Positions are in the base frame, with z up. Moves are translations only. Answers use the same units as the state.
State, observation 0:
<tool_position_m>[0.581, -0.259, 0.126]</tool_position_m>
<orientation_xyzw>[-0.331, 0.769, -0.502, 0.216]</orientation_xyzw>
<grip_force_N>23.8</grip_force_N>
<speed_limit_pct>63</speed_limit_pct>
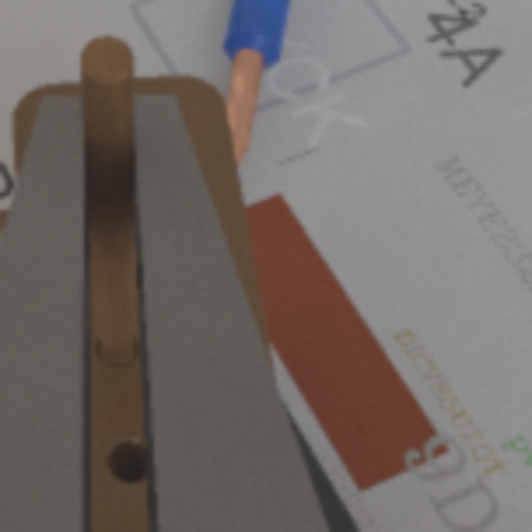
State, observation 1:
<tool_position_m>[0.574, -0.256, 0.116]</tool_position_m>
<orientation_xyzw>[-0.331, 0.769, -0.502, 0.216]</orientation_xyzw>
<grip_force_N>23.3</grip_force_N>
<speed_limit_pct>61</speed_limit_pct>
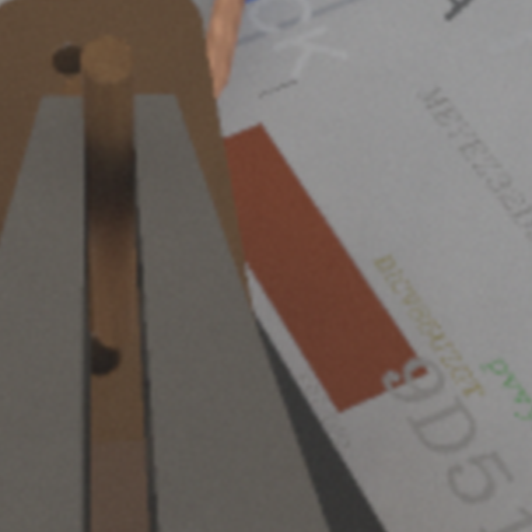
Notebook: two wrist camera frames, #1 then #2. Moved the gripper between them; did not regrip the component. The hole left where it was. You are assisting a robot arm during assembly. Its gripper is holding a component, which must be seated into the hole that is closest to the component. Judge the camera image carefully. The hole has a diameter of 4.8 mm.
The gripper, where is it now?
[0.574, -0.256, 0.116]

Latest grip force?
23.3 N

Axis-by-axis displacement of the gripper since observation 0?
[-0.007, 0.003, -0.010]

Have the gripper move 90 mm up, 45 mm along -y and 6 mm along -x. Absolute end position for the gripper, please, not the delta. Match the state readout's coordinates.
[0.568, -0.301, 0.206]
